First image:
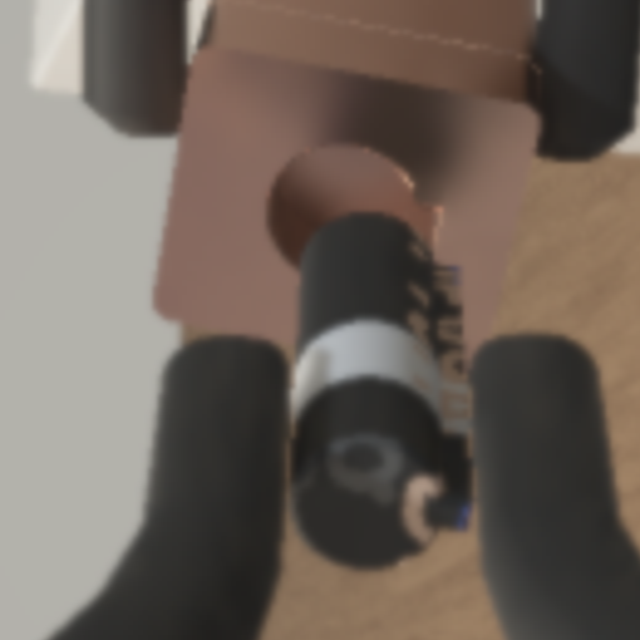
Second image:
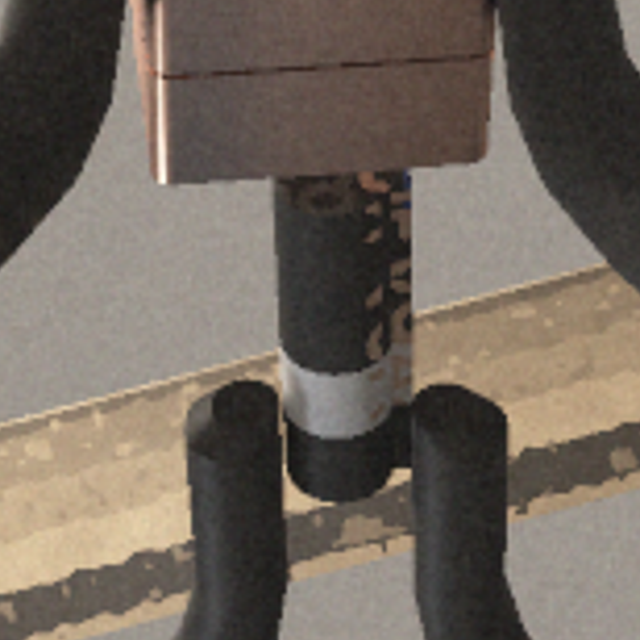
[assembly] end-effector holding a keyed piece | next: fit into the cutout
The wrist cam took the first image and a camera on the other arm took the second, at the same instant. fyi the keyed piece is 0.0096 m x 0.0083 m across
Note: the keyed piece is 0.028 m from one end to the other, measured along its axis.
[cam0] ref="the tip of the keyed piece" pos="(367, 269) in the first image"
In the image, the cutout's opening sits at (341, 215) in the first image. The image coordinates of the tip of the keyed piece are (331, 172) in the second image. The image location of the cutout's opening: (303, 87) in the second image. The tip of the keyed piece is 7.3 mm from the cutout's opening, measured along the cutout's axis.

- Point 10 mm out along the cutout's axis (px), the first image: (332, 283)
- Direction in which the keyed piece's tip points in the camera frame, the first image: [0.02, -0.50, 0.87]
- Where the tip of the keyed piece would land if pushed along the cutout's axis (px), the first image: (372, 220)
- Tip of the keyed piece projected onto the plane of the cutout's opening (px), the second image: (333, 86)
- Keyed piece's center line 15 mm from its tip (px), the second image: (336, 336)
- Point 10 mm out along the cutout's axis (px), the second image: (301, 205)
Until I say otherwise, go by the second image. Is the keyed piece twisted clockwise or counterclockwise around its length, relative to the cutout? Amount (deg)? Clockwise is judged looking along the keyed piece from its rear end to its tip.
4° counterclockwise
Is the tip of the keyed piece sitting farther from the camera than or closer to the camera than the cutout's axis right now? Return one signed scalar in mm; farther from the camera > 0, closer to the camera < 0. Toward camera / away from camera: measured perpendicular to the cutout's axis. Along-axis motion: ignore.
+0.2
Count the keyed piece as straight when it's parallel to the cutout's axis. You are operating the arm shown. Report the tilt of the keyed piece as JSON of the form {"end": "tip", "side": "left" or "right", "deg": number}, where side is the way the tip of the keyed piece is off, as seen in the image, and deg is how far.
{"end": "tip", "side": "left", "deg": 3}
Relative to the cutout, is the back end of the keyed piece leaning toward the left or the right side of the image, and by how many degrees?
Toward the right side, 3 degrees
